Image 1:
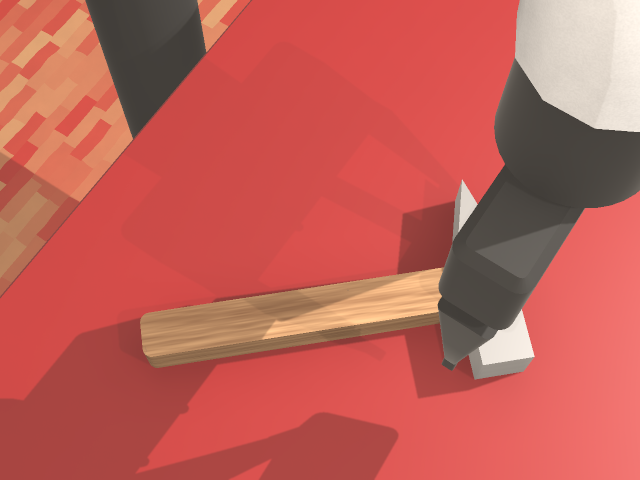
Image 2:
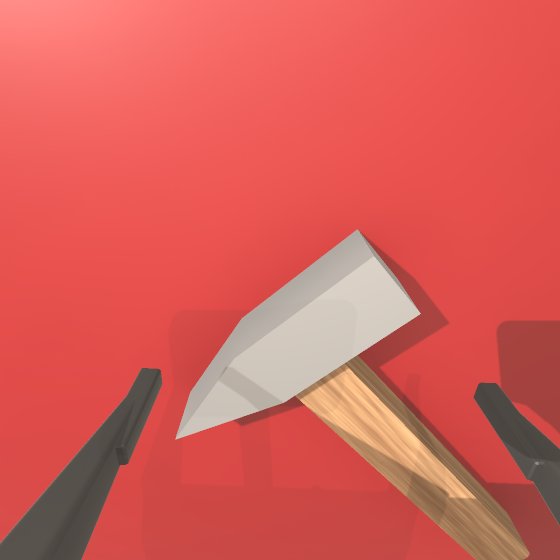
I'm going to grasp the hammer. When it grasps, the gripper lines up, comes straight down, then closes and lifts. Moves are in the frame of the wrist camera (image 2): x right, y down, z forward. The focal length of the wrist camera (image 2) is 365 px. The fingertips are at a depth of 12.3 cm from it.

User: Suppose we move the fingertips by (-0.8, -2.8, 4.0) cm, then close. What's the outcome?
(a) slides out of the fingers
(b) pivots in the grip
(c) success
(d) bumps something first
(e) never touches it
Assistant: b

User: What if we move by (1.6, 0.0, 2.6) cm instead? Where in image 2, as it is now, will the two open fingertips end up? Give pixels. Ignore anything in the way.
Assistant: (221, 359) and (479, 370)

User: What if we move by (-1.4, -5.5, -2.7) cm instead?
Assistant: (74, 193) and (477, 214)

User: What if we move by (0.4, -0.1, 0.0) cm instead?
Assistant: (172, 373) and (485, 387)

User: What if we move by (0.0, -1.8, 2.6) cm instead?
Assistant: (182, 314) and (441, 326)

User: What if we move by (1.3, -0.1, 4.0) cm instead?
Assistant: (219, 349) and (455, 360)

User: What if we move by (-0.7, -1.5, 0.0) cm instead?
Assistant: (141, 330) and (454, 344)
